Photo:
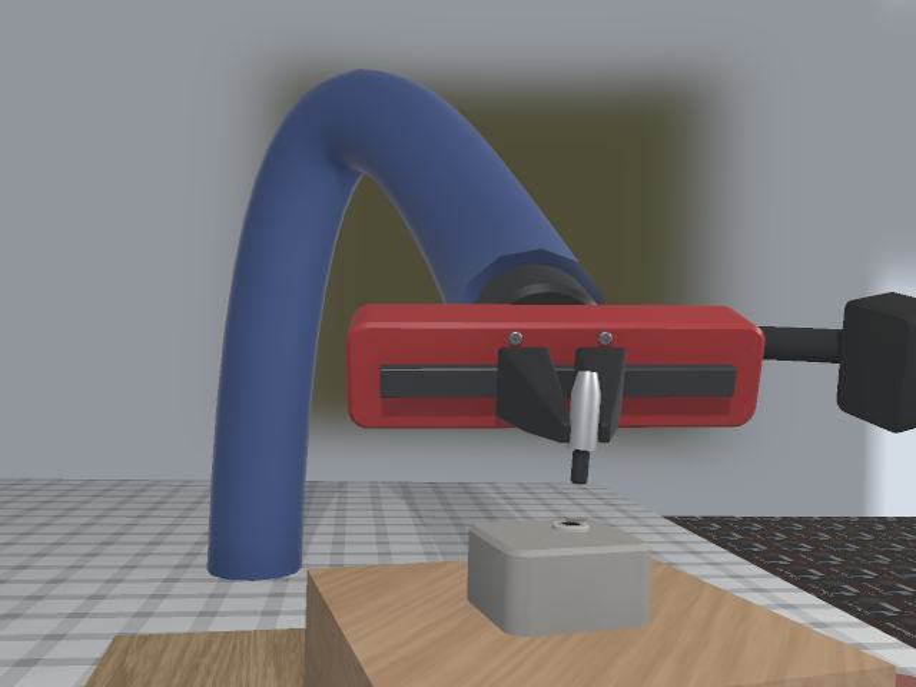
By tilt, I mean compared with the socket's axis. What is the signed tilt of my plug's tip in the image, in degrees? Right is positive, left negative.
-3.3°
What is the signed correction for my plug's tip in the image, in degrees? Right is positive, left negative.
3.3°
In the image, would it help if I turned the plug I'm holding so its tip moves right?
Yes
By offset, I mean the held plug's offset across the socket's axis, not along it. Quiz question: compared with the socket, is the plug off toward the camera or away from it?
Toward it
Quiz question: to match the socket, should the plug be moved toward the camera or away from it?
Away from it
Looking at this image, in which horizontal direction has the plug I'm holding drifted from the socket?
To the right.
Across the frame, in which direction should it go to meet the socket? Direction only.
left
